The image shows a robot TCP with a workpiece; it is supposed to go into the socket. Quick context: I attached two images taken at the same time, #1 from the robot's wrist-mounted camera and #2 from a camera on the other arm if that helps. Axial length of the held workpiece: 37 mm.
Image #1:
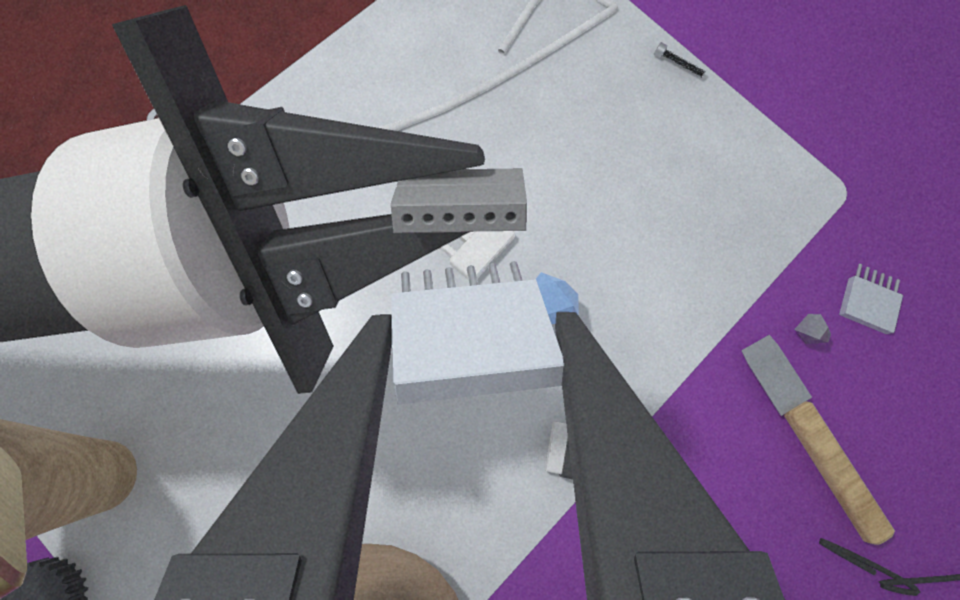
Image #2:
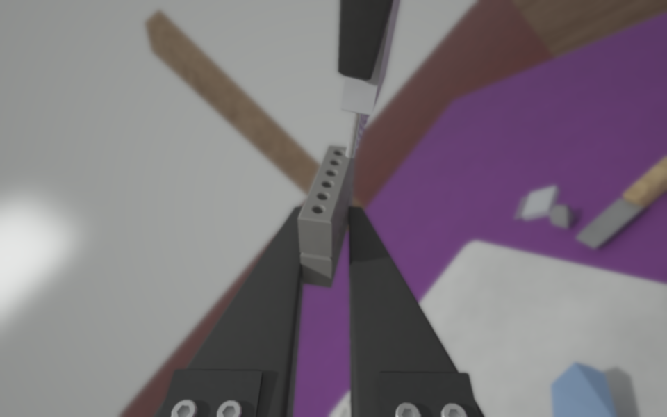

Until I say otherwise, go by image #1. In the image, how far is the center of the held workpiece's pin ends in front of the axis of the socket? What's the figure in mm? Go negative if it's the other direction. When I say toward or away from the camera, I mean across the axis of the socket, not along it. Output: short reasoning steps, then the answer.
Image #1: leading end at (459, 269), socket at (459, 218)
Image #2: leading end at (358, 134), socket at (329, 178)
Let g be the gap along the axis, d the offset away from image #1's camera, and s the offset to the right in image #1
s ≈ 1.2 mm
In image #1 it looks 11.8 mm out along the axis: 0.44 g + 0.9 d - 0.01 s = 11.8
In image #2 it looks 10.1 mm out along the axis: 0.82 g - 0.18 d + 0.54 s = 10.1
Solving: g = 13.0 mm, d = 6.8 mm
So: -6.8

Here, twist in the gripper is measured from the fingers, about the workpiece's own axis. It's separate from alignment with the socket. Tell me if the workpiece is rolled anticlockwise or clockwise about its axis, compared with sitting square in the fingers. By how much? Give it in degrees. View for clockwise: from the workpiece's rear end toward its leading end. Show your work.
Across its leading end, its midline runs from (402, 274) to (516, 264)
Square in the fingers, that would run from (402, 275) to (516, 263)
So it's rolled about 0°
So: 0°

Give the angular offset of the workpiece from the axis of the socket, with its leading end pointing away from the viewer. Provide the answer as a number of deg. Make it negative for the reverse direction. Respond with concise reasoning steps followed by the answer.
Leading end at (459, 269)
30 mm back along its center line: (476, 360)
If it were straight, that would be at (453, 350)
The difference has a component of 10.0 px away from the viewer
At about 4.06 px/mm, that's 10.0 / 4.06 = 2.5 mm
Its rear end leans asin(2.5 / 30) = 5° that way, so its leading end points toward the viewer
So: -5
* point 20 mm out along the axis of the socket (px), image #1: (455, 258)
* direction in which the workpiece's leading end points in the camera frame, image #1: [-0.13, -0.63, 0.77]
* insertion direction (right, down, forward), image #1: [0.01, -0.55, 0.83]
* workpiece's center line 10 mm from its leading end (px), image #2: (366, 91)
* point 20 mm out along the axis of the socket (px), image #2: (329, 104)
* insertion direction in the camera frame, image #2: [0.00, 0.77, 0.63]
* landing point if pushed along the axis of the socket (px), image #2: (356, 180)
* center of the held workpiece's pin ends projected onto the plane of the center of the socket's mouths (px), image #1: (461, 243)
